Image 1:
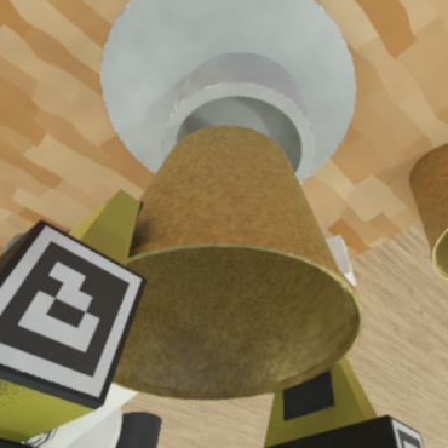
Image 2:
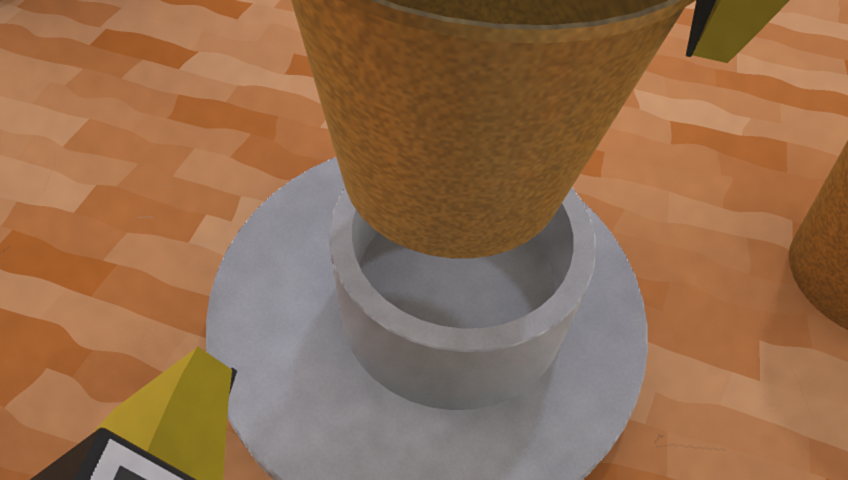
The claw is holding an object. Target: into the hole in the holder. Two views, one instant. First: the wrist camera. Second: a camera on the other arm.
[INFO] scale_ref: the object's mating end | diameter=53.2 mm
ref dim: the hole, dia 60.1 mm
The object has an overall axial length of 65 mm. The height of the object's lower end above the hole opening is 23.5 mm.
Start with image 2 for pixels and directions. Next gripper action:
Move the object 4.2 mm right. Then guide it straight in.
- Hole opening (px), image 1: (239, 153)
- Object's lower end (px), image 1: (228, 180)
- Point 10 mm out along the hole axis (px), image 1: (238, 166)
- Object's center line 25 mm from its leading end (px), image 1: (226, 225)
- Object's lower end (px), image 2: (453, 168)
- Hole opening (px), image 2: (462, 229)
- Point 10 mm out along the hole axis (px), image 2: (465, 206)
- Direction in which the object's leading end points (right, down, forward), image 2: [-0.06, 0.60, 0.80]
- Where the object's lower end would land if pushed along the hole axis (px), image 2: (447, 226)
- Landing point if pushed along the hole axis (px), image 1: (232, 149)
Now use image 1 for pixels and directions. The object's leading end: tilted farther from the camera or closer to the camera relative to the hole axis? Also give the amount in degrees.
1° farther
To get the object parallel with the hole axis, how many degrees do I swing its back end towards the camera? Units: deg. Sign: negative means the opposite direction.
-1
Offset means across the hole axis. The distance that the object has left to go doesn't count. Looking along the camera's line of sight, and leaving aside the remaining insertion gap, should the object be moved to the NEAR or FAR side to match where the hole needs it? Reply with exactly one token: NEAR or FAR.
FAR
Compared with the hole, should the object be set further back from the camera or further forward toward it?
Further back
